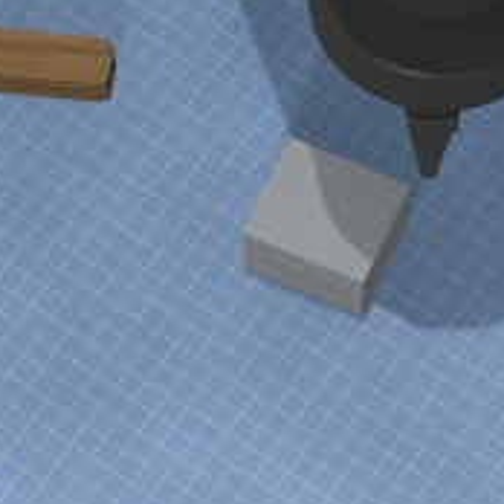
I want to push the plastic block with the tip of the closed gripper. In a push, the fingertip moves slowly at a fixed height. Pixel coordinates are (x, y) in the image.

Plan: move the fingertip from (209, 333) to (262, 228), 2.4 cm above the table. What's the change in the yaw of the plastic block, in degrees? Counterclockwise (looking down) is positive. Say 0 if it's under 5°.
-19
